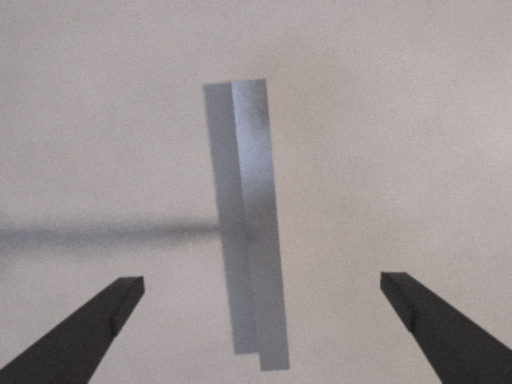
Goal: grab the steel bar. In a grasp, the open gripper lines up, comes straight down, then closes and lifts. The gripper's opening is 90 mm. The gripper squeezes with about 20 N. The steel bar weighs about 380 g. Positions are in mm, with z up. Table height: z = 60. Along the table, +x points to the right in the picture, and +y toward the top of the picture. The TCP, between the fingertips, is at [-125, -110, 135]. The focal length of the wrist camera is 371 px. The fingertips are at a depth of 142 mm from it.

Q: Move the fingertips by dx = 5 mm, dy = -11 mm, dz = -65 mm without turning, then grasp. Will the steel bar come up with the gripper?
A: Yes

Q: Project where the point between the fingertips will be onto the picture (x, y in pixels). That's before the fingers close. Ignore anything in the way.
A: [269, 247]

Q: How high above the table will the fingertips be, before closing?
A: 10 mm
